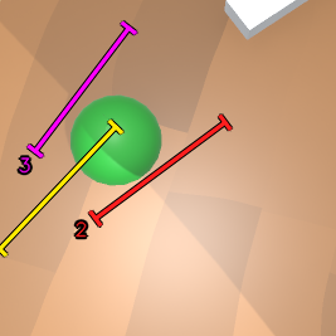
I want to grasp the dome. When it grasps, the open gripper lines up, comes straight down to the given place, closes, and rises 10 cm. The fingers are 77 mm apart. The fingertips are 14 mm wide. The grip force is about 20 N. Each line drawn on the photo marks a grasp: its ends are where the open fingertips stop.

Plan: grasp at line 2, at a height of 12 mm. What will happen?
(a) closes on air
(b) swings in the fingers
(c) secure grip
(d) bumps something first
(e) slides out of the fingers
a
